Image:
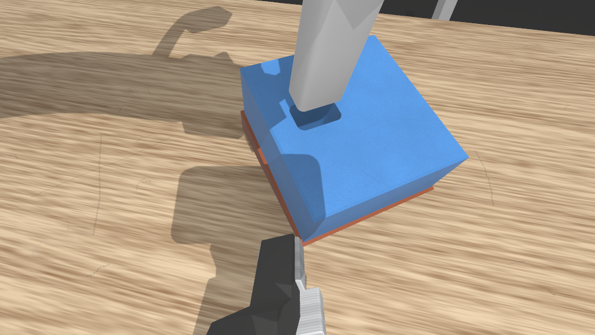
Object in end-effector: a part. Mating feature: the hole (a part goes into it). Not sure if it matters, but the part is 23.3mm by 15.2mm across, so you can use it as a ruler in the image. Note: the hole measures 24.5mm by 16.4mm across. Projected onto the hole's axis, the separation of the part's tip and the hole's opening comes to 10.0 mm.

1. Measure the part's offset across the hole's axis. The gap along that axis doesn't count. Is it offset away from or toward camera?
Away
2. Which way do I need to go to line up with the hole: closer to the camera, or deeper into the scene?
Closer to the camera.
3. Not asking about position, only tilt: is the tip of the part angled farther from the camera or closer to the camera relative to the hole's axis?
farther
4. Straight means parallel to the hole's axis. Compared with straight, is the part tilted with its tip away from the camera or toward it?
It's tilted with its tip away from the camera.
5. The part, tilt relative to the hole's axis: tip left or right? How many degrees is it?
left, 2.4°
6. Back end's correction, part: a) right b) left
b
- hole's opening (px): [315, 112]
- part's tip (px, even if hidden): [314, 95]
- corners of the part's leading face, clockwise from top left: [289, 90], [328, 79], [340, 100], [300, 112]
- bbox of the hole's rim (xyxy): [286, 94, 343, 132]
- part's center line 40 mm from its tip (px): [336, 23]
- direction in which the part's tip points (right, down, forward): [-0.12, 0.38, 0.92]
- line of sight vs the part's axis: 39.4°
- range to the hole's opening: 14.9 cm
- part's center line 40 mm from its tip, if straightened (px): [332, 18]
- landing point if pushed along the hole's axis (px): [311, 108]
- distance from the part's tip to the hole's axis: 3.0 mm
